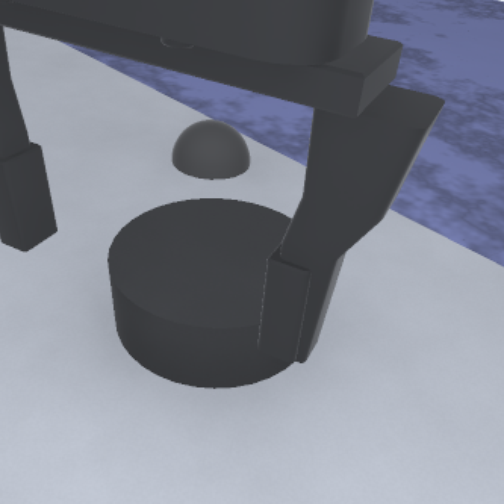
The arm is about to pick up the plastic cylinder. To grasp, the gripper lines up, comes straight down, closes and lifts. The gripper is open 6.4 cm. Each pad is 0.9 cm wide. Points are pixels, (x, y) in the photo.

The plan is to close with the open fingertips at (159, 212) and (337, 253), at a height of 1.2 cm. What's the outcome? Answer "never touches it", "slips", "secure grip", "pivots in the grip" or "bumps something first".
slips
